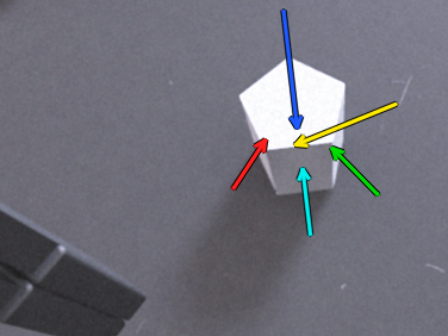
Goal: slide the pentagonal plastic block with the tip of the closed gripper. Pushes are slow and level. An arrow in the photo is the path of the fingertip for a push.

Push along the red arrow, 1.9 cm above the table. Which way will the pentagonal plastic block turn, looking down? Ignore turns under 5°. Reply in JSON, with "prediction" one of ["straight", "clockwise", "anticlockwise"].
{"prediction": "clockwise"}
